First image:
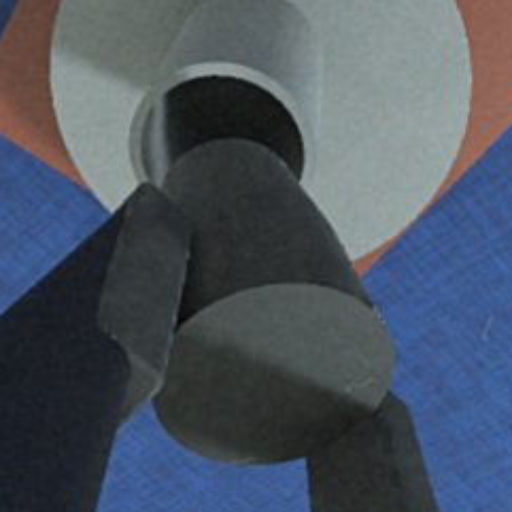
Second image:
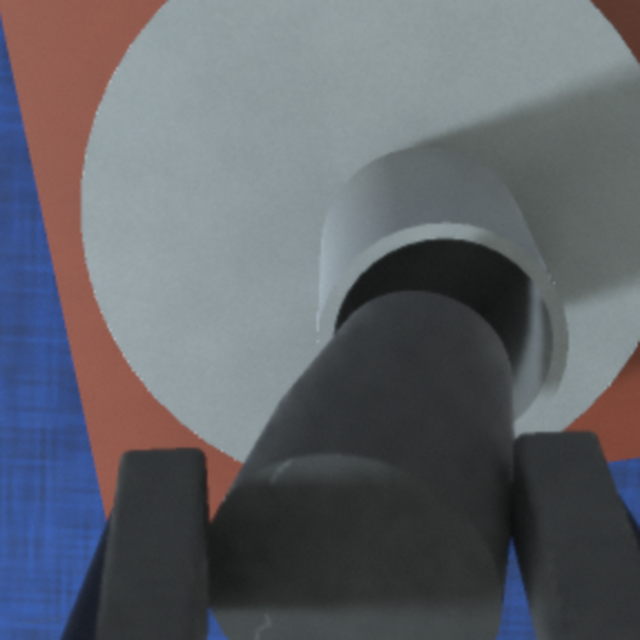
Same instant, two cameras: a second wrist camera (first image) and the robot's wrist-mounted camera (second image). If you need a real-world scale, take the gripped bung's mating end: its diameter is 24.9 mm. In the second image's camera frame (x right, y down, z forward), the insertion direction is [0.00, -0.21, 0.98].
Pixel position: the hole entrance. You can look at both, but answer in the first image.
(221, 156)
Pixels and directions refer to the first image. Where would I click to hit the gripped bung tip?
(227, 201)
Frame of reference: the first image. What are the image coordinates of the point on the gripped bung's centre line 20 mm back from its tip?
(248, 283)
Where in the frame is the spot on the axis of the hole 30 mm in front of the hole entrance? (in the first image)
(190, 262)
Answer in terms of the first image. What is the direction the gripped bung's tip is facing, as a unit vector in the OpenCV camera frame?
[-0.16, -0.61, 0.78]
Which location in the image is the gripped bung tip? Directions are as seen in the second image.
(420, 373)
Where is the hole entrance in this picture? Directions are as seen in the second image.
(442, 344)
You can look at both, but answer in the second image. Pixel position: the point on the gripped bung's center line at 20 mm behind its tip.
(387, 474)
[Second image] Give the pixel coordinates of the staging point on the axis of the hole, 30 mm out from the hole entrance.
(463, 451)
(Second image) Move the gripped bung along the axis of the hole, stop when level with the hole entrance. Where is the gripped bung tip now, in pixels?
(415, 342)
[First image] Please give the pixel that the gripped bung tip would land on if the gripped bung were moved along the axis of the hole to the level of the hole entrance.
(235, 170)
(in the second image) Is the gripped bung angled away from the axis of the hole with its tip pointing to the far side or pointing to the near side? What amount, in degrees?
Near side, 6.4°
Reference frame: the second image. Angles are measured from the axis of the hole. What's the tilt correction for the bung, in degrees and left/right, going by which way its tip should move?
13.5° left
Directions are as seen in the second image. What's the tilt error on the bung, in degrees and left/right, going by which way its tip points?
13.5° right
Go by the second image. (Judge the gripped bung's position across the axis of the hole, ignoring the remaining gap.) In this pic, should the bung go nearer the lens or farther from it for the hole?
Farther
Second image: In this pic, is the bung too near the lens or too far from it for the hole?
Too near
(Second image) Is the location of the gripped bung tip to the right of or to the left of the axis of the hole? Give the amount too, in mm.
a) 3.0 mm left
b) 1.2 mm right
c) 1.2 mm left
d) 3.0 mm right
a
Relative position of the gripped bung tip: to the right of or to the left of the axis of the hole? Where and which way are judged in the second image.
Left
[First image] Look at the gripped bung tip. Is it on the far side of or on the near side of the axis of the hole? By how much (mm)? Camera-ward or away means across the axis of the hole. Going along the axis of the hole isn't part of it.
Far side, 1.8 mm
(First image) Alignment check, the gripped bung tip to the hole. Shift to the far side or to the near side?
Near side
